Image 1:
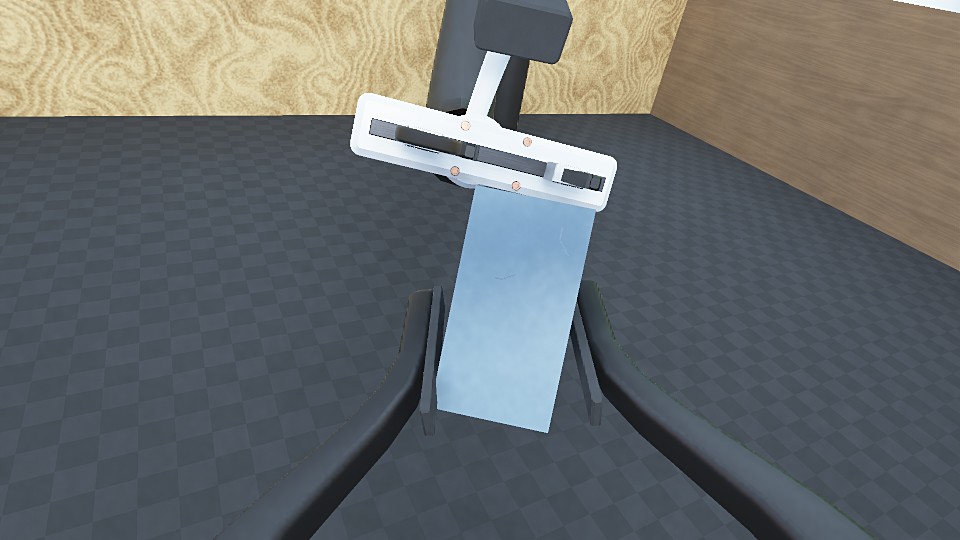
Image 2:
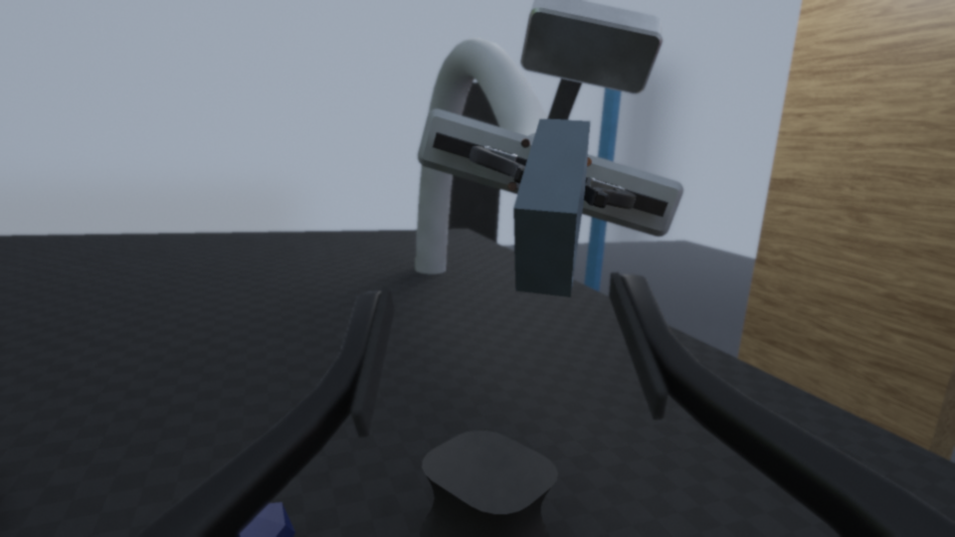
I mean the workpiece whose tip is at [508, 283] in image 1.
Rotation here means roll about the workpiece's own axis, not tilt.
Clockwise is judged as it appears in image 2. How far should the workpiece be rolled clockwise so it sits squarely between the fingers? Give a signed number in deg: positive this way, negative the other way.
16
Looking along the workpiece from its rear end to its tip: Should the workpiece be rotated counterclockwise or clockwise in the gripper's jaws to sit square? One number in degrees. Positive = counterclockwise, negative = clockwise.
16
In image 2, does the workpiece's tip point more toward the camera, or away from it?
Toward
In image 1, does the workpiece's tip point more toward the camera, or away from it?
Away
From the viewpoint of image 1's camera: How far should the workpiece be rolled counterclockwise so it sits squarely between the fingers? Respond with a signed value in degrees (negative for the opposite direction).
16
